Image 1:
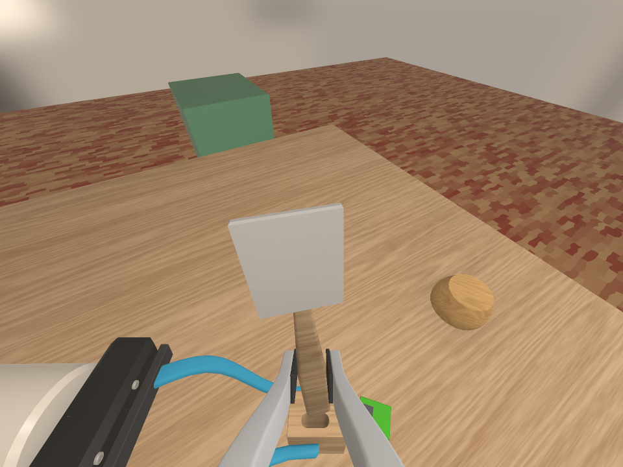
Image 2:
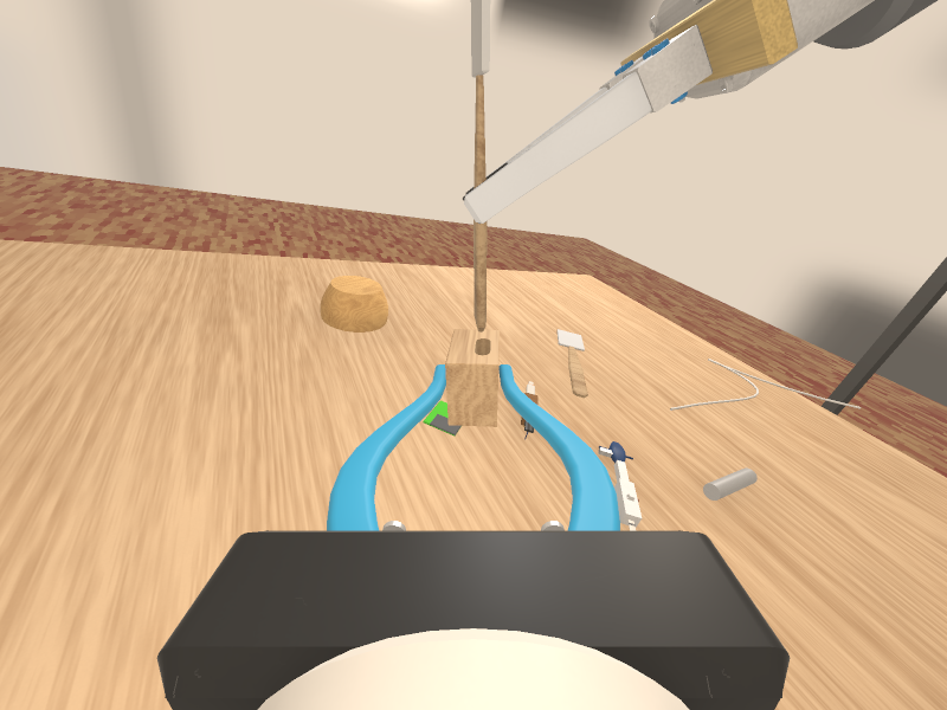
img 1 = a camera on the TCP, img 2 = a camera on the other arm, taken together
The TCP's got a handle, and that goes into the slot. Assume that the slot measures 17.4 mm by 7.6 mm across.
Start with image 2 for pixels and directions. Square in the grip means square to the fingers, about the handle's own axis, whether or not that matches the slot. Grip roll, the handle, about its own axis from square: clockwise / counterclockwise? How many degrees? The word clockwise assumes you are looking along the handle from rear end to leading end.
Counterclockwise, 10.0 degrees
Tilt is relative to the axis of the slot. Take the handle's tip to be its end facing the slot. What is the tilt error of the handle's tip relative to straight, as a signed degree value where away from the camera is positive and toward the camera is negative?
+4.0°
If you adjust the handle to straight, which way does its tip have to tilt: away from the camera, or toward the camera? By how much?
Toward the camera, 4.0 degrees
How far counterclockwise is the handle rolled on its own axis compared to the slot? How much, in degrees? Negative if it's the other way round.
10.0
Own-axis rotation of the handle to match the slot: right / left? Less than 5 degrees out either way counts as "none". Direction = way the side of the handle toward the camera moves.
Left
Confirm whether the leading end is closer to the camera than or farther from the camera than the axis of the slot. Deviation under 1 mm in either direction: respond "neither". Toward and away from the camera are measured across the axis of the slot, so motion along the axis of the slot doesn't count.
Farther
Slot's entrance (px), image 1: (315, 420)
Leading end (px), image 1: (318, 411)
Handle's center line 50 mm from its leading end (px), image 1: (312, 372)
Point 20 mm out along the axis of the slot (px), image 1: (315, 407)
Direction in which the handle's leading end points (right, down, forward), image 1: [0.08, 0.82, 0.57]
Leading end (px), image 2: (480, 327)
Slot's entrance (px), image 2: (482, 346)
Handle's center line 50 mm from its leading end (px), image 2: (479, 222)
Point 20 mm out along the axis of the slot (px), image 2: (483, 308)
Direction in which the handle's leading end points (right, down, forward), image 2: [0.01, 0.83, 0.56]
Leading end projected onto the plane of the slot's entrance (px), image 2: (480, 344)
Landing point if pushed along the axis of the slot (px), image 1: (318, 417)
